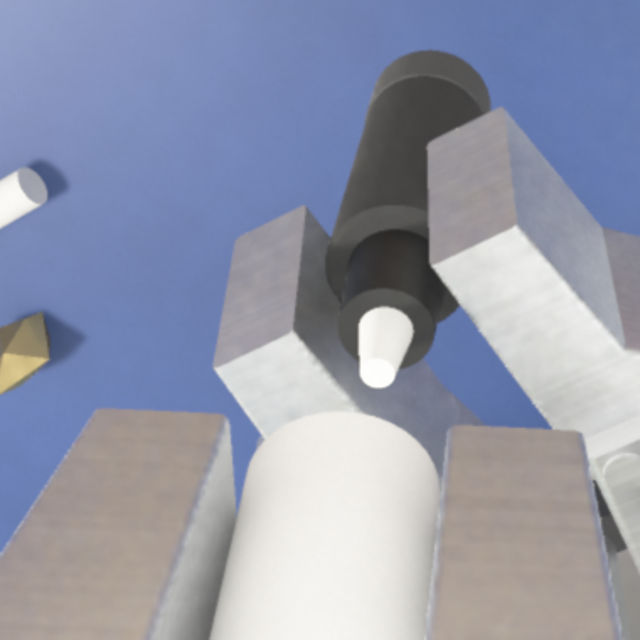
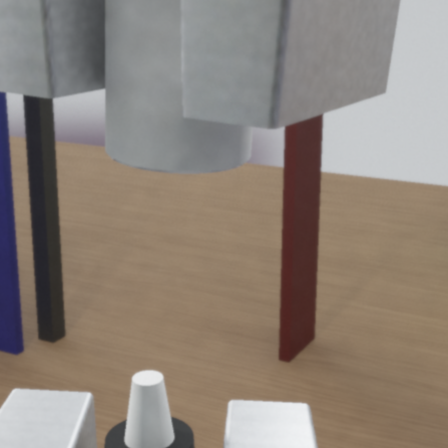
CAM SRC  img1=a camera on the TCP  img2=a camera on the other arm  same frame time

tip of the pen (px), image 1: (377, 373)
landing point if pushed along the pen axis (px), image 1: (378, 322)
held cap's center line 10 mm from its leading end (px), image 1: (330, 587)
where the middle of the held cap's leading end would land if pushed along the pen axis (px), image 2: (181, 357)
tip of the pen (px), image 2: (147, 377)
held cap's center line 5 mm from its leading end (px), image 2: (180, 102)
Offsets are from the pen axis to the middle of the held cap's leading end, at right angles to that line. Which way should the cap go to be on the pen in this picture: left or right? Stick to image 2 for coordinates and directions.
left
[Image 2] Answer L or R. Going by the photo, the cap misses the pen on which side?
R
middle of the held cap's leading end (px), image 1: (343, 487)
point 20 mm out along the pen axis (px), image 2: (142, 182)
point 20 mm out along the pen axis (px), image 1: (346, 528)
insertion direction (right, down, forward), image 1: [0.03, -0.46, 0.89]
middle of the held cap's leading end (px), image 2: (178, 154)
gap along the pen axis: 21.7 mm
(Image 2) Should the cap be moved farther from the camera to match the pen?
No
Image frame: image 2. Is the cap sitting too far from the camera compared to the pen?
Yes
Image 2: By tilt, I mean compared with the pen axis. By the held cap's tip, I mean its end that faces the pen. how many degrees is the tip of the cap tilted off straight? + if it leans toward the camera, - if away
-2°
